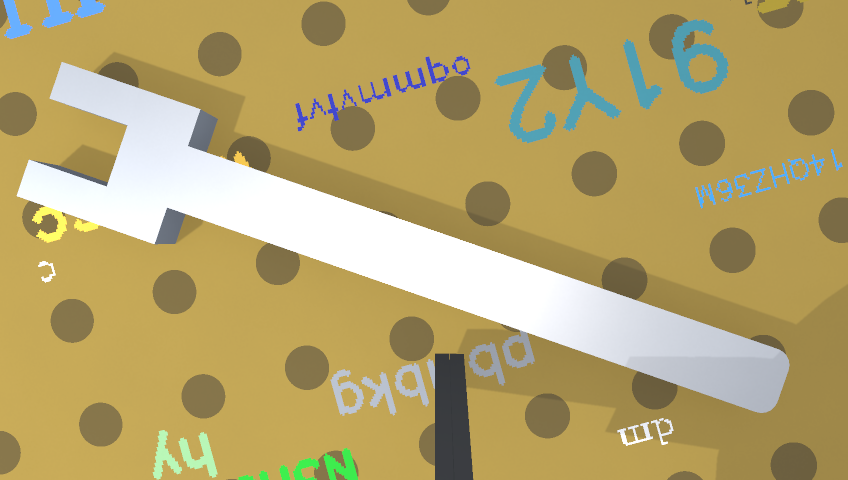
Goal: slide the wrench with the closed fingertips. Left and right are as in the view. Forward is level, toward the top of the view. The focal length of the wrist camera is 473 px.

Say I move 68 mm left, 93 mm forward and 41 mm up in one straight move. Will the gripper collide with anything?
No.

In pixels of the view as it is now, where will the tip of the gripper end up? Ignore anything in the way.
(148, 1)

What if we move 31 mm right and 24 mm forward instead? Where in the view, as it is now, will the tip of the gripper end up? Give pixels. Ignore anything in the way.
(551, 291)

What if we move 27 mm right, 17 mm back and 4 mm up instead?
(538, 432)
